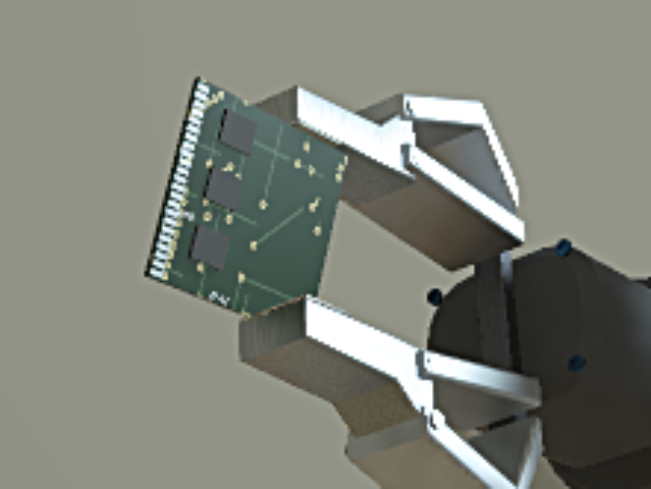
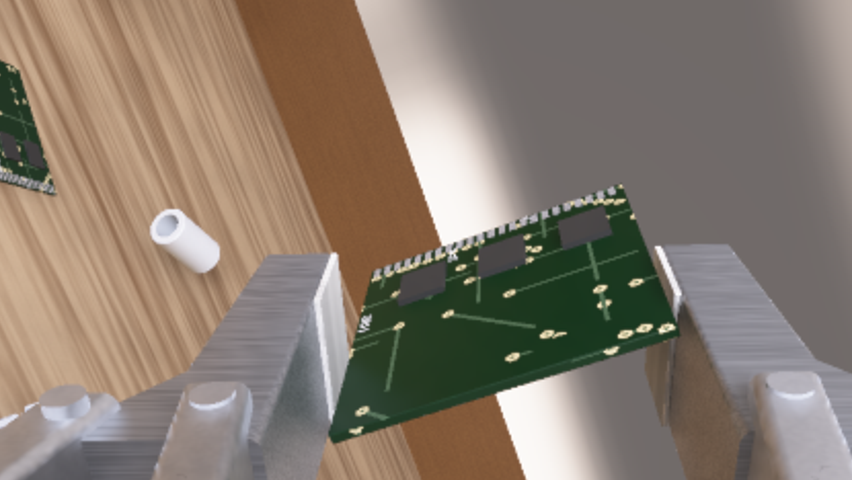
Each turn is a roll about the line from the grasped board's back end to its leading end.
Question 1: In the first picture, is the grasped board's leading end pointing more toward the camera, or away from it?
toward
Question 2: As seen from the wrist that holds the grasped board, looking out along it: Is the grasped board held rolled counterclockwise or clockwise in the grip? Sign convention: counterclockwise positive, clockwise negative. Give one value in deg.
+19
